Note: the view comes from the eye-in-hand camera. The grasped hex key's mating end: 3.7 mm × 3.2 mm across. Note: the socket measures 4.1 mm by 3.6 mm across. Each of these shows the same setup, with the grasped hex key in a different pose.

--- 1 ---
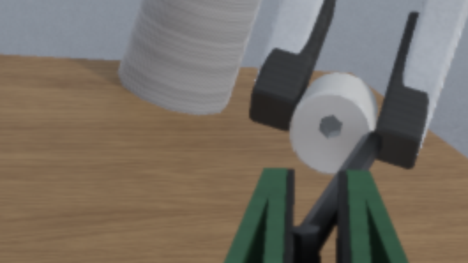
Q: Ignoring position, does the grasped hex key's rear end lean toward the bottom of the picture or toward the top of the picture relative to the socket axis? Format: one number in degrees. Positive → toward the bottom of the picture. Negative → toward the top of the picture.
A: -1

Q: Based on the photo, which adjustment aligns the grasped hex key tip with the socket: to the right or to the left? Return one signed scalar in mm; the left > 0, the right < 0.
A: 6.9

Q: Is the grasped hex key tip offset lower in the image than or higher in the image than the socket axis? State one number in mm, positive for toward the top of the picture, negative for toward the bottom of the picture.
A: -2.1

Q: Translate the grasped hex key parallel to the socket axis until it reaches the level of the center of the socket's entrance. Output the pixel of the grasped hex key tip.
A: [372, 140]

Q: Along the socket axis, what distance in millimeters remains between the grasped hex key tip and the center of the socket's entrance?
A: Hard to tell from nearly end-on: roughly 0 to 15 mm. A side view would settle it.

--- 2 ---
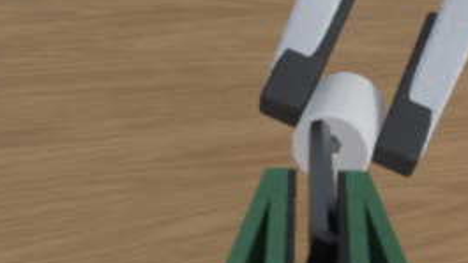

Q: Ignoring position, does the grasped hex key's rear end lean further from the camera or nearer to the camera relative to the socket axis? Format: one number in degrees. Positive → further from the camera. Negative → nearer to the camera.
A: -17

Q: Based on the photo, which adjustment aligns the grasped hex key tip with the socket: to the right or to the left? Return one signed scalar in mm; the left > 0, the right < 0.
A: -2.7

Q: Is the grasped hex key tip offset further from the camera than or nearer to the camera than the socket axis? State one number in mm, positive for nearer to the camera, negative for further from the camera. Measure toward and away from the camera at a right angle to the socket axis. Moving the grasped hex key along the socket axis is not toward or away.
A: 5.6

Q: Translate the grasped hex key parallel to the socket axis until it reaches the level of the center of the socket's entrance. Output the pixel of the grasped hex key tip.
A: [326, 111]

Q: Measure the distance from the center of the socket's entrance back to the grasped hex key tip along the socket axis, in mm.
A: 6.2
